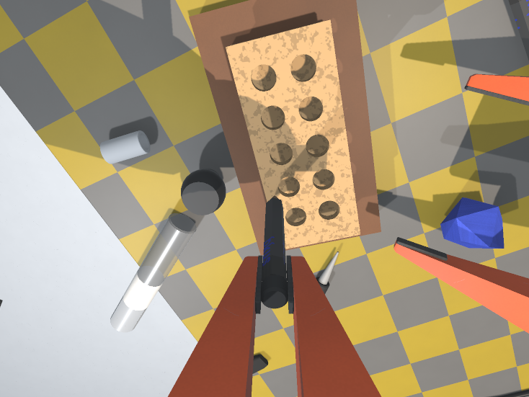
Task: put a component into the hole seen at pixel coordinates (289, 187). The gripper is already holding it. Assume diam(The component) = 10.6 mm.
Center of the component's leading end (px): (274, 196)
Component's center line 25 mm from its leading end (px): (274, 214)
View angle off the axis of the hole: 23 degrees
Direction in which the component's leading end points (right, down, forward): [0.00, -0.46, 0.89]
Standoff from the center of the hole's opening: 1.1 mm
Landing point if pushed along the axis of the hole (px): (274, 195)
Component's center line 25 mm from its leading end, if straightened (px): (274, 214)
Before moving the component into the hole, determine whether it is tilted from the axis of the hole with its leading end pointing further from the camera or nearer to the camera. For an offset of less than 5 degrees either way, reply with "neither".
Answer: neither
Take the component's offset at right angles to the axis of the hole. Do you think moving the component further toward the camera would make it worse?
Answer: No
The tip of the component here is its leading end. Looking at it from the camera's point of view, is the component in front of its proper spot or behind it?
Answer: behind
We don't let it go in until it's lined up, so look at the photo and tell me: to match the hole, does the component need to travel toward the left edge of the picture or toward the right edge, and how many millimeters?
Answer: Toward the right edge, 9.1 mm
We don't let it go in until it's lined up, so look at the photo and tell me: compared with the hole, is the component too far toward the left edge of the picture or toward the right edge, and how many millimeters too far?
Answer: Toward the left edge, 9.1 mm
